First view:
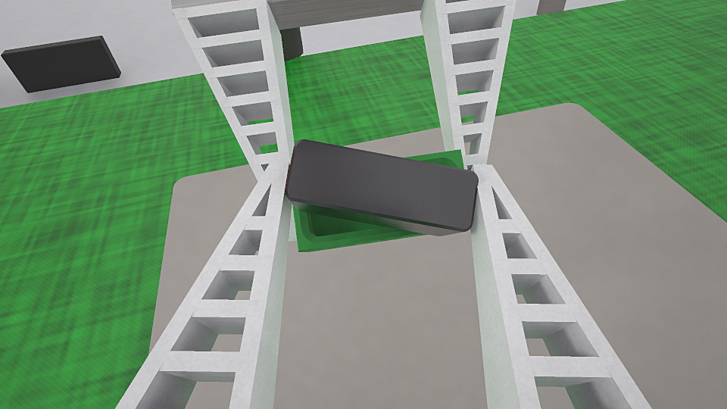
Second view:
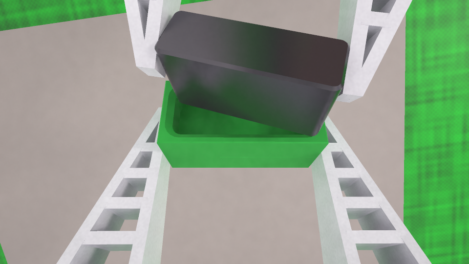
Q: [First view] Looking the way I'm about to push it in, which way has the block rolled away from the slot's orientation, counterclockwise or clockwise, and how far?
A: Clockwise, 18°.

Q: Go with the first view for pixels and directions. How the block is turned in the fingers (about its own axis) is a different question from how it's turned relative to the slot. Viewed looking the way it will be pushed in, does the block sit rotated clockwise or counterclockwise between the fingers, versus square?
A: clockwise

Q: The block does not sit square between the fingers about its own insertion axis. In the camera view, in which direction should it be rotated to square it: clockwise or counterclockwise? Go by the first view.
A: Counterclockwise

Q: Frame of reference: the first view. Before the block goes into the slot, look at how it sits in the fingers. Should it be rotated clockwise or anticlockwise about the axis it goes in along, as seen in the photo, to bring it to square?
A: It should be rotated anticlockwise.

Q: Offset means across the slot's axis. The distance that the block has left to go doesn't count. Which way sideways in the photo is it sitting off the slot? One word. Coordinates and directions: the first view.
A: left

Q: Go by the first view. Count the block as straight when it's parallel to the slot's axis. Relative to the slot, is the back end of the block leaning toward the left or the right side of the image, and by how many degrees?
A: Toward the right side, 4 degrees
